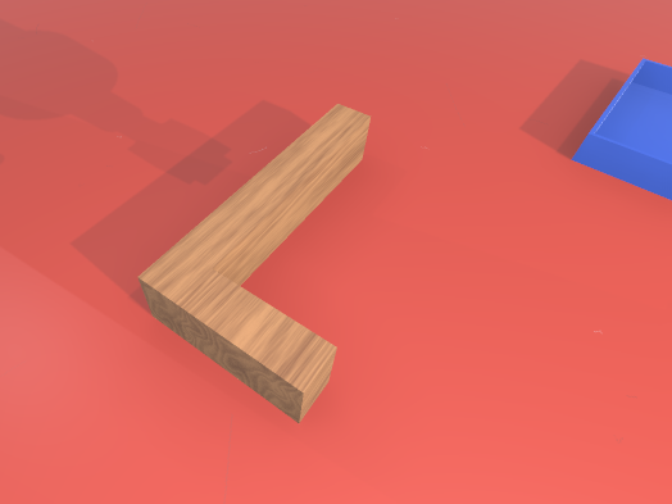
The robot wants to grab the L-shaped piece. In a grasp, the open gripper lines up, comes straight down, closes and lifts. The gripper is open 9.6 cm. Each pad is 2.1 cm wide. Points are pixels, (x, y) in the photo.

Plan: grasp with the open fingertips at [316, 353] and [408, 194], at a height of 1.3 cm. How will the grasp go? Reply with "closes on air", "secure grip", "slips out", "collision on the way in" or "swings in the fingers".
collision on the way in
